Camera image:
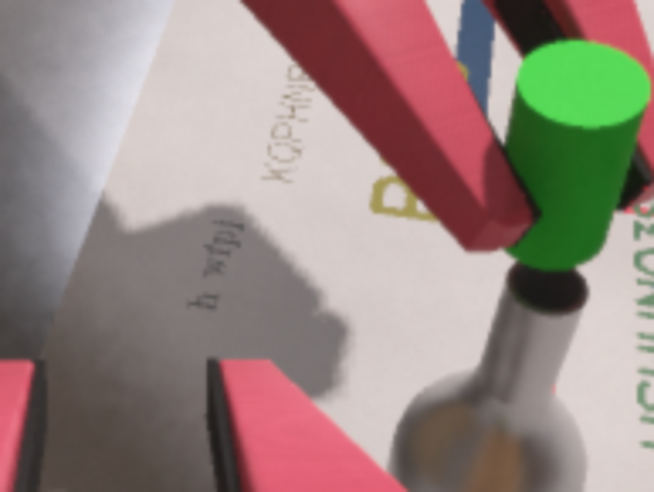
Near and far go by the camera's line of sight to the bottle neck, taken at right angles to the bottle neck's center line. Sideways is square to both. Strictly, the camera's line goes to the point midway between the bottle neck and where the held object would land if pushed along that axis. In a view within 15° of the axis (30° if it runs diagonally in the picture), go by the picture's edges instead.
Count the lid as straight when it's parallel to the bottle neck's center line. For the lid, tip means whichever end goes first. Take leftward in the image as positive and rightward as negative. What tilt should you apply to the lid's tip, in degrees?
3°
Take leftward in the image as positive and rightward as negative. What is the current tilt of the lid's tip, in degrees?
-3°
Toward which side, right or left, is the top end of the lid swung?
left
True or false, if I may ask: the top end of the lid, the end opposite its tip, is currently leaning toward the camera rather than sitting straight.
True
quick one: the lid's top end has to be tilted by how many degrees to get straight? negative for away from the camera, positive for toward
-3°
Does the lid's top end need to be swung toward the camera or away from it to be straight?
The top end needs to be swung away from the camera.
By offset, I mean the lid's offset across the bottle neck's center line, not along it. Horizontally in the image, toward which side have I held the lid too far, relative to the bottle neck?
The left.
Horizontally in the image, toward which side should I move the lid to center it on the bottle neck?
The right.
